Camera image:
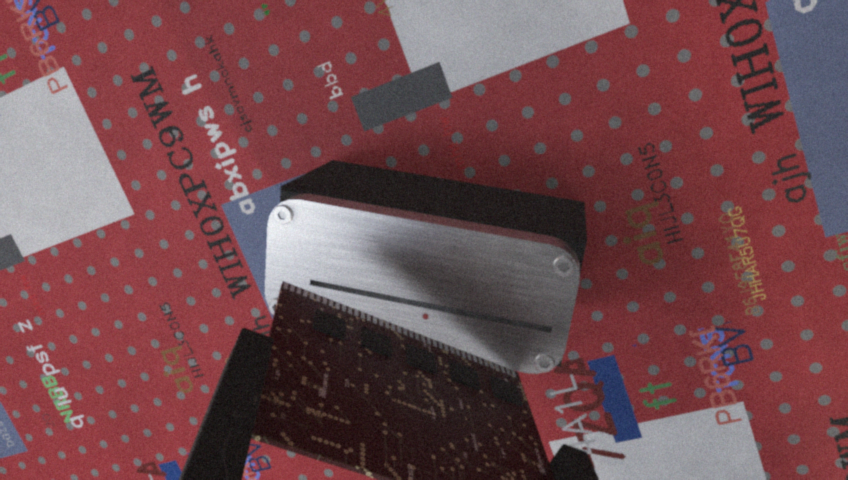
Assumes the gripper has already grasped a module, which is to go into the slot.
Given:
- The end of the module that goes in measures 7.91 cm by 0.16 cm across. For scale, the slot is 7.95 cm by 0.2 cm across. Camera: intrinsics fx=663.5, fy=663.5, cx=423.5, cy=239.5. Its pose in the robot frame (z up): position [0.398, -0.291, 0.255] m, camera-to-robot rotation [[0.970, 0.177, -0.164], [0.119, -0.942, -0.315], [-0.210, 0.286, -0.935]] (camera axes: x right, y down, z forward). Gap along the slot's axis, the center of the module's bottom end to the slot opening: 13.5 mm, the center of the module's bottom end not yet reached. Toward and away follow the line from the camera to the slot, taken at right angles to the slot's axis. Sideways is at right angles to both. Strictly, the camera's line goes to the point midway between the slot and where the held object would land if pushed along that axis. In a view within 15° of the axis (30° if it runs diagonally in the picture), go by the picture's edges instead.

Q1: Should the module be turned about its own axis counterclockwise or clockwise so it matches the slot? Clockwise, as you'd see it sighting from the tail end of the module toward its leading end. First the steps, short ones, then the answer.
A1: Across its leading end, its midline runs from (287, 285) to (511, 371)
Matched to the slot, that would run from (278, 323) to (526, 336)
So it's rolled about 20° clockwise
Answer: counterclockwise
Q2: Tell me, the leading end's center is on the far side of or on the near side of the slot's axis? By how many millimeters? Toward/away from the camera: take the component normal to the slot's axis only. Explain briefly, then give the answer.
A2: Leading end at (405, 330), slot at (427, 305)
Gap along the axis ≈ 13.5 mm
Pushed straight in, it lands at (414, 313)
Its miss has a component of 12.5 px to the far side
Scale that way ≈ 2.81 px/mm
Offset = 12.5 / 2.81 = 4.4 mm
Answer: far side, 4.4 mm
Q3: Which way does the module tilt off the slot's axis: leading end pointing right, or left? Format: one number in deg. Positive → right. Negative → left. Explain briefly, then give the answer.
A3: Leading end at (405, 330)
50 mm back along its center line: (416, 445)
If it were straight, that would be at (354, 419)
The difference has a component of 67.4 px right
At about 4.29 px/mm, that's 67.4 / 4.29 = 15.7 mm
Its tail end leans asin(15.7 / 50) = 18° that way, so its leading end points left
Answer: -18
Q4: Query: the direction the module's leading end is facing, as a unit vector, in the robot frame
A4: [-0.30, 0.10, -0.95]
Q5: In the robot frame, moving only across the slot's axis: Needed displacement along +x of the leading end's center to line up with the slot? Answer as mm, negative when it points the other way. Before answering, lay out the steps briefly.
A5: Move right ≈ 2.2 mm, along [0.94, -0.34, 0.00]
Move to the far side ≈ -4.4 mm, along [-0.34, -0.94, 0.00]
x: 2.2 × 0.94 + -4.4 × -0.34 = 3.6 mm
Answer: 3.6
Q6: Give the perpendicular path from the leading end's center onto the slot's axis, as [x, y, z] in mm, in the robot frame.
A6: [3.6, 3.4, 0.0]
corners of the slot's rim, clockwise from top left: (313, 280), (547, 326), (546, 332), (313, 285)
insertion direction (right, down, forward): [0.21, -0.29, 0.94]
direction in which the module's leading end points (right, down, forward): [-0.08, -0.42, 0.91]
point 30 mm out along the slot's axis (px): (404, 346)
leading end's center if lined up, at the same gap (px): (417, 322)
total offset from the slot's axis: 5.0 mm
